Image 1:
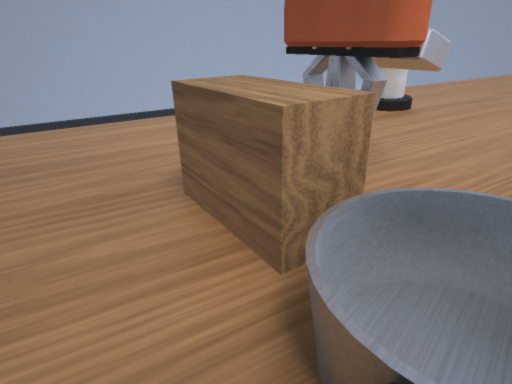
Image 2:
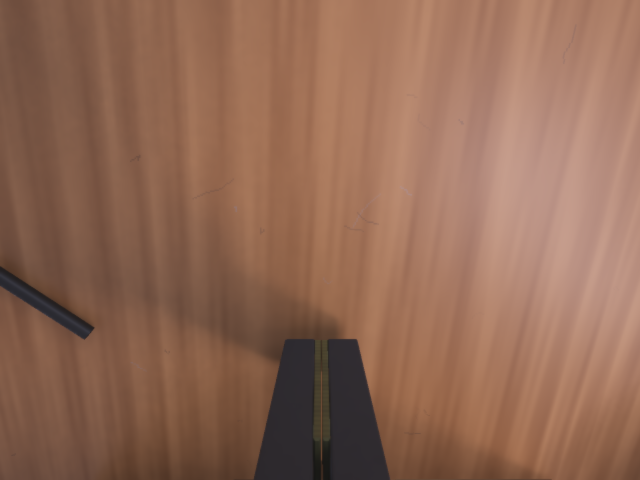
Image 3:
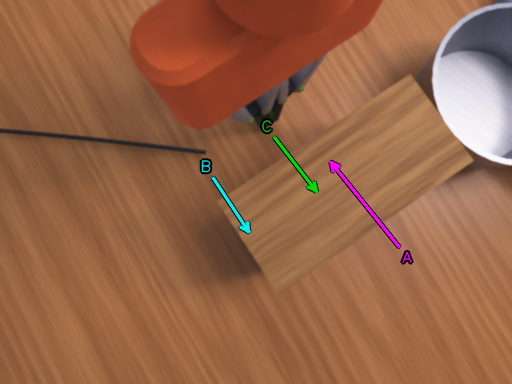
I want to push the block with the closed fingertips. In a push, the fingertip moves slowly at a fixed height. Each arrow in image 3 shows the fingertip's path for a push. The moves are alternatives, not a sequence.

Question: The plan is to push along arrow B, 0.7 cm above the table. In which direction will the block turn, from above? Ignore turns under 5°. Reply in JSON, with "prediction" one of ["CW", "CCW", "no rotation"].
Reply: {"prediction": "CCW"}

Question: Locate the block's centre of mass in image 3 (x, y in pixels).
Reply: (328, 188)

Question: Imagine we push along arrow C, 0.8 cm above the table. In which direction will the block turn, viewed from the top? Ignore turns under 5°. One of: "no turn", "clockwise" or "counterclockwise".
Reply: no turn
